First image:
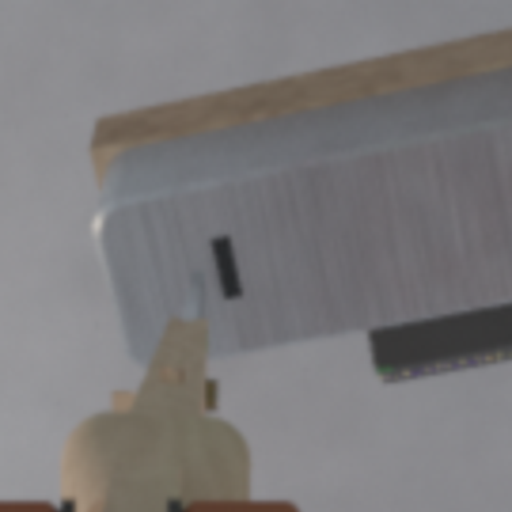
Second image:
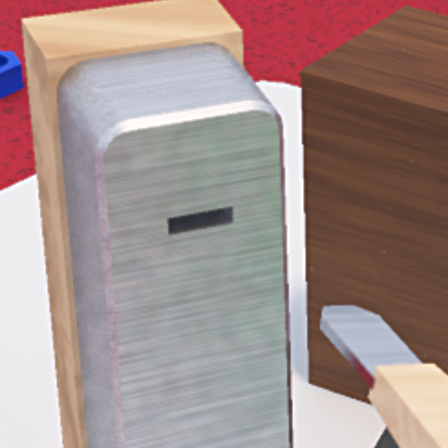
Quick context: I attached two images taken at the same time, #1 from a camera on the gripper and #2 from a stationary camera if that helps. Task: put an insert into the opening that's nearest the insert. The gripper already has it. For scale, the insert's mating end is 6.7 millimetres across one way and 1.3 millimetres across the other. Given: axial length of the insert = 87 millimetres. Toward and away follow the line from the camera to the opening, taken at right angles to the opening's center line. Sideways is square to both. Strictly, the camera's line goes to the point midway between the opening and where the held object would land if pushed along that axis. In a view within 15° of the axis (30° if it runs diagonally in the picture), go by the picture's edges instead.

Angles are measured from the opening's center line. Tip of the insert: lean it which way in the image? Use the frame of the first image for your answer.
Left
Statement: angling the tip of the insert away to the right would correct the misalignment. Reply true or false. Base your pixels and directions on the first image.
false
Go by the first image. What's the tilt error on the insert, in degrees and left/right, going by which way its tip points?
2° right
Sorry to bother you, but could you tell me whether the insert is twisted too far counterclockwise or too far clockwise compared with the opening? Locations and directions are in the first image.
Clockwise
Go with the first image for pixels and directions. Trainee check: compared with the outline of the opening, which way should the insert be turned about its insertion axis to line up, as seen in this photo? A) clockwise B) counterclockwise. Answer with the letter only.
B
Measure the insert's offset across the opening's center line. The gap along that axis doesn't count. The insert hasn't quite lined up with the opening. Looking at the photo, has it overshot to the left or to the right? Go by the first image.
It has overshot to the left.
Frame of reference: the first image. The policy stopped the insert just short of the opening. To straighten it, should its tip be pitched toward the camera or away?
Its tip should be pitched toward the camera.
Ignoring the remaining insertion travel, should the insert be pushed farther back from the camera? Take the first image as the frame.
Yes.
